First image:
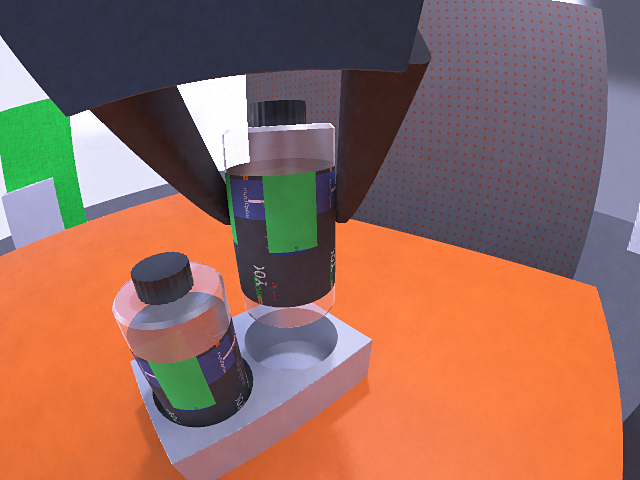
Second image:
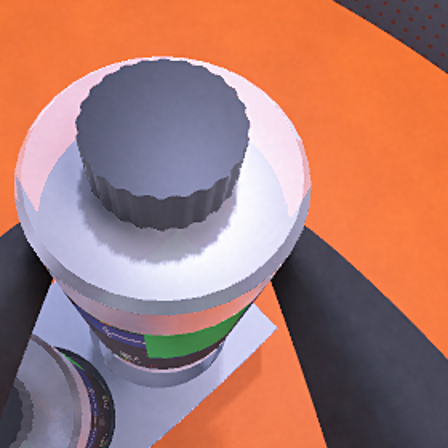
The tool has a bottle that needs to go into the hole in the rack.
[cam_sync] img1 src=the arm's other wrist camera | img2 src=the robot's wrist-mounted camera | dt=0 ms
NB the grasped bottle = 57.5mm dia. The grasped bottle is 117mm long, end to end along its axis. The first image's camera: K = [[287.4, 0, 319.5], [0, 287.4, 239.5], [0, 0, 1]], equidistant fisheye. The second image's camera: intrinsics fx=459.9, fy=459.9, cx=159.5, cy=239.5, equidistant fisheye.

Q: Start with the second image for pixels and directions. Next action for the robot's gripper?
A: It's lined up and straight, so slide it straight in.
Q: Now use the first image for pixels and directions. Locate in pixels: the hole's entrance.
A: [290, 335]
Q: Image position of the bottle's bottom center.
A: [289, 300]
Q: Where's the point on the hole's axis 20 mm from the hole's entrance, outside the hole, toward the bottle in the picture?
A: [288, 313]
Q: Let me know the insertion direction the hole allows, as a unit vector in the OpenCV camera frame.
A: [0.02, 0.92, 0.40]
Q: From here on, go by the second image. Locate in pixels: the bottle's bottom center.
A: [162, 301]
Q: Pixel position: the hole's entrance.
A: [158, 317]
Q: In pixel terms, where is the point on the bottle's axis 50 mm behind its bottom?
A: [162, 259]
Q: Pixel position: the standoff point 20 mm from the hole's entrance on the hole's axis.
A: [158, 307]
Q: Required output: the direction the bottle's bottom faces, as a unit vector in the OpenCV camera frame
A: [0.00, 0.37, 0.93]
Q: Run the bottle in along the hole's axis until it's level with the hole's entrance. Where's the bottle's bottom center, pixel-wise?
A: [161, 318]
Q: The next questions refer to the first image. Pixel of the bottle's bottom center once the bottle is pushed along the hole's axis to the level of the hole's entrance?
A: [292, 335]
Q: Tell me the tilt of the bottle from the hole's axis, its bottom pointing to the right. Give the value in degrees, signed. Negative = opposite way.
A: 0
